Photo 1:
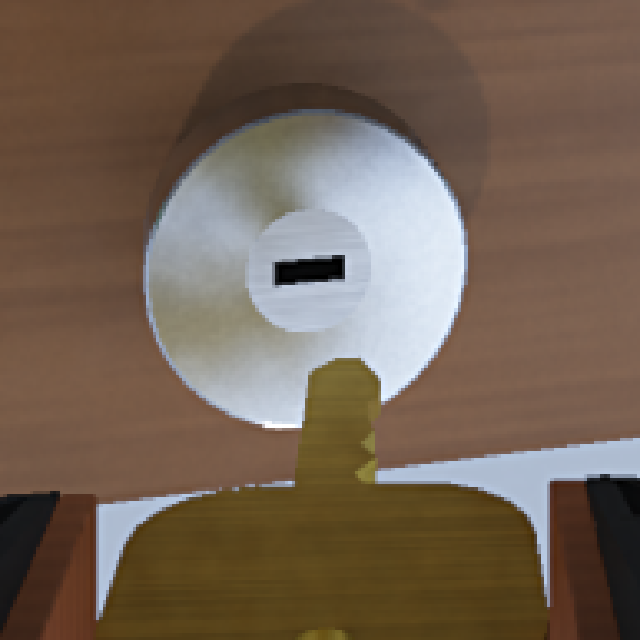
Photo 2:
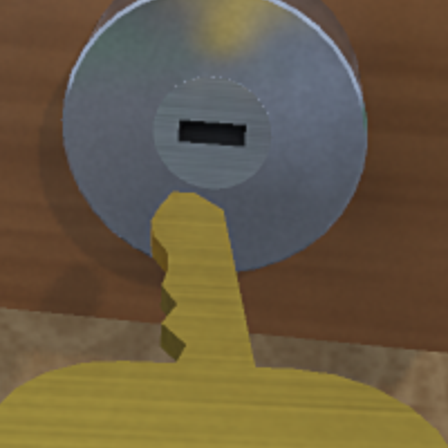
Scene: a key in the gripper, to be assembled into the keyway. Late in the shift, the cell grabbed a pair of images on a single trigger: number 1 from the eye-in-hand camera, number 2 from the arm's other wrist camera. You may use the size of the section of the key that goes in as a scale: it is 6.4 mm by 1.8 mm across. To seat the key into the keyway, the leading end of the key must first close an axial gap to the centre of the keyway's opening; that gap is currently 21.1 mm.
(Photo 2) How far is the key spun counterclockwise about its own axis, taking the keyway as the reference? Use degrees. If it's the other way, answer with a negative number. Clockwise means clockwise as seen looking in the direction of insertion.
-2

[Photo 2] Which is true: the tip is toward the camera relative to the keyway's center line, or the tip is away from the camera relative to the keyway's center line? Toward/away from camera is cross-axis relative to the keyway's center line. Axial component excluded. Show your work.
Photo 2: tip at (182, 202), keyway at (212, 133)
Photo 1: tip at (348, 367), keyway at (309, 270)
Let g be the gap along the axis, d the offset away from photo 2's camera, and s the offset to the right in photo 2
s ≈ -1.5 mm
In photo 2 it looks 6.3 mm out along the axis: 0.38 g + 0.93 d + 0.01 s = 6.3
In photo 1 it looks 9.0 mm out along the axis: 0.32 g - 0.88 d - 0.35 s = 9.0
Solving: g = 21.3 mm, d = -1.9 mm
So: Toward

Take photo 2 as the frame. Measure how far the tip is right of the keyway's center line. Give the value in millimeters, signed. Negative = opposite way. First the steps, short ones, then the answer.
Tip at (182, 202), keyway at (212, 133)
Gap along the axis ≈ 21.1 mm
Pushed straight in, it lands at (200, 114)
Its miss has a component of 14.7 px left
Scale that way ≈ 9.64 px/mm
Offset = 14.7 / 9.64 = 1.5 mm
So: -1.5

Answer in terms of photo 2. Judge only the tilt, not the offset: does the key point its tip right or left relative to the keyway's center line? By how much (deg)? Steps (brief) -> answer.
Tip at (182, 202)
30 mm back along its center line: (211, 418)
If it were straight, that would be at (141, 409)
The difference has a component of 71.3 px right
At about 16.05 px/mm, that's 71.3 / 16.05 = 4.4 mm
Its tail end leans asin(4.4 / 30) = 8° that way, so its tip points left
So: Left, 8°
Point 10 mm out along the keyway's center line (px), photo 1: (319, 304)
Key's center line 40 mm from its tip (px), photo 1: (328, 596)
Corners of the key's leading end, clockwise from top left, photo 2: (172, 191), (194, 192), (193, 212), (171, 211)
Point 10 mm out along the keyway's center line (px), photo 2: (205, 172)
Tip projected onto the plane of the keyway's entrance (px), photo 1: (323, 289)
